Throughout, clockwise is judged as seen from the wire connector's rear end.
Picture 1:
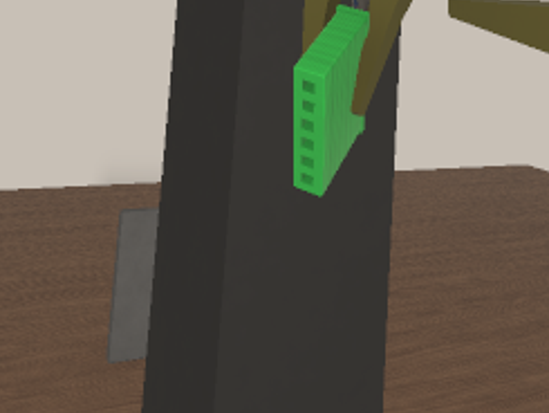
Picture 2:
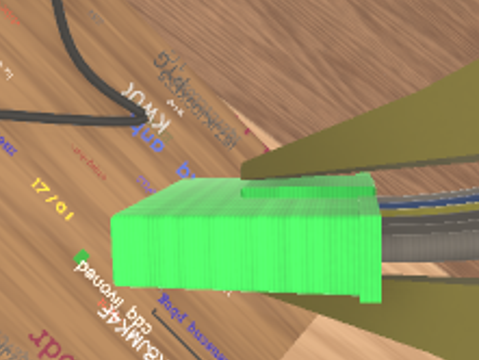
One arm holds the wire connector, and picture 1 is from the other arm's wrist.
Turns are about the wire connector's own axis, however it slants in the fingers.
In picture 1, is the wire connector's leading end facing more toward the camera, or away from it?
toward
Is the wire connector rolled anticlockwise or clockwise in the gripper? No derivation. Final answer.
anticlockwise
